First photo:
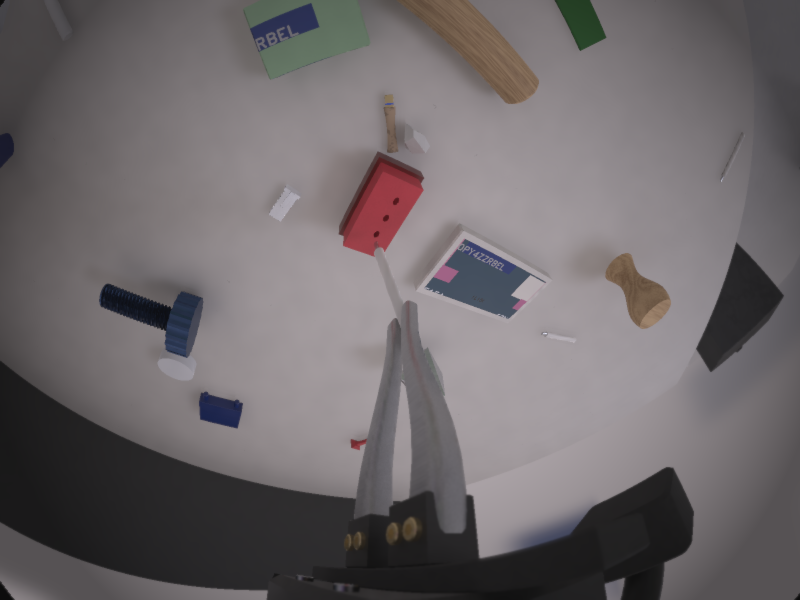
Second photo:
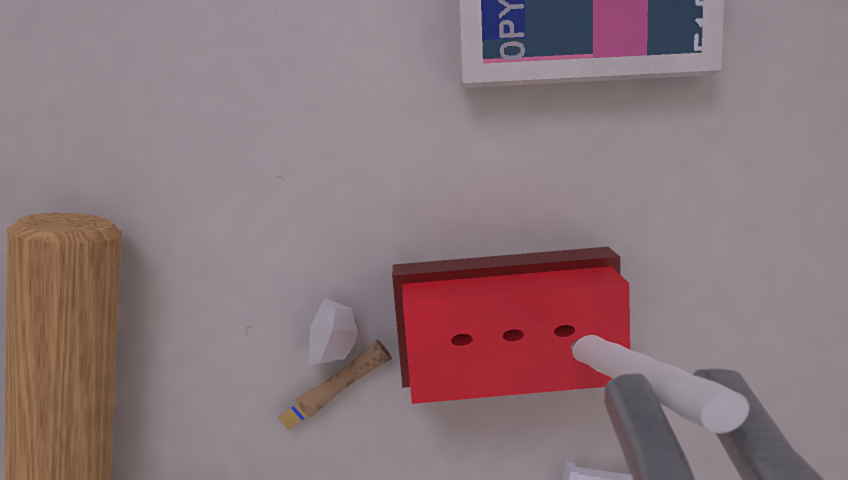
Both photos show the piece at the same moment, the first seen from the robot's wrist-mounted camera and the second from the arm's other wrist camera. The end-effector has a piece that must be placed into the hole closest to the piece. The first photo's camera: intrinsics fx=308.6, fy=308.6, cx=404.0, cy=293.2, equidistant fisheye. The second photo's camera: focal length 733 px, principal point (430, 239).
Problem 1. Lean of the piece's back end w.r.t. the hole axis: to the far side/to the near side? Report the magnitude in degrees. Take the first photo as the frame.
10° to the far side
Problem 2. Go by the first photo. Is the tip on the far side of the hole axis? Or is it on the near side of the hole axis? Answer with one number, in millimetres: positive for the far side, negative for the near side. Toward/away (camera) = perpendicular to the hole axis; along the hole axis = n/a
1.0
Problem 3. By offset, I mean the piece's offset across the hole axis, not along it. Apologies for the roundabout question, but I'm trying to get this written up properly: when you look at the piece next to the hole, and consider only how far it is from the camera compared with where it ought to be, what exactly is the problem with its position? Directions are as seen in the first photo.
It's too far from the camera
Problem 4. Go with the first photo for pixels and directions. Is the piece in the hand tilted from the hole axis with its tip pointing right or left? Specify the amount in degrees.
9° left
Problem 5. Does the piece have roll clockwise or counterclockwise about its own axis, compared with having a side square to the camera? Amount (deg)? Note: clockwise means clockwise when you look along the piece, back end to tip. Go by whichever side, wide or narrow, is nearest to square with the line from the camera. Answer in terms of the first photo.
Hard to tell from this view: somewhere between 56° clockwise and 17° clockwise. I'd look again from closer, or from another side.
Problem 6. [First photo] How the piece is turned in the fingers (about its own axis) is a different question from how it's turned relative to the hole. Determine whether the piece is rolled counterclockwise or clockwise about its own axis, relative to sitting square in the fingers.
counterclockwise
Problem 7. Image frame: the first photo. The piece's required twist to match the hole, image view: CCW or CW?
CW
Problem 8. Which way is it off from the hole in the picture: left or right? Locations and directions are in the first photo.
Left
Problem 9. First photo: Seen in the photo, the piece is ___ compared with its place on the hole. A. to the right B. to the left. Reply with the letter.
B
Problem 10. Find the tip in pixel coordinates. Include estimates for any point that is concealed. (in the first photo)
(375, 243)
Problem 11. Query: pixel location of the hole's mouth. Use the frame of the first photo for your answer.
(376, 234)
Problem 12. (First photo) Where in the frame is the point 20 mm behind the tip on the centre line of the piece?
(385, 271)
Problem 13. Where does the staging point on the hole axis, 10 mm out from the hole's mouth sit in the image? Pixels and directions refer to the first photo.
(377, 244)
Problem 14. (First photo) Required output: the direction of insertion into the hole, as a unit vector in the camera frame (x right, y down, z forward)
[-0.14, -0.69, 0.71]
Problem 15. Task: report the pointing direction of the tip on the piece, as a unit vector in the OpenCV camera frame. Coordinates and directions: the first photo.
[-0.31, -0.77, 0.56]
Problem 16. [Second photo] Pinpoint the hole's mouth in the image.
(564, 331)
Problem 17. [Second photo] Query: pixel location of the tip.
(579, 344)
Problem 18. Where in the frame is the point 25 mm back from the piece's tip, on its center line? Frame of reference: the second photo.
(619, 363)
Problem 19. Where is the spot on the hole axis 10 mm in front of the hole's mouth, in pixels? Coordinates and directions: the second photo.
(575, 348)
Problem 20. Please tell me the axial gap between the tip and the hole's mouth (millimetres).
7.3
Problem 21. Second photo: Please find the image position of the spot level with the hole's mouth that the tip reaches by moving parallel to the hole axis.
(571, 332)
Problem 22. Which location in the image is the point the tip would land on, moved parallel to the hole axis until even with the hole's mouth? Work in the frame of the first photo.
(374, 236)
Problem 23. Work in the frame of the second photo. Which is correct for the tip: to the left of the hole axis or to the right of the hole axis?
right
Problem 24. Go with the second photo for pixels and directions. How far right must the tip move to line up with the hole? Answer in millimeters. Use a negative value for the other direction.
-1.5
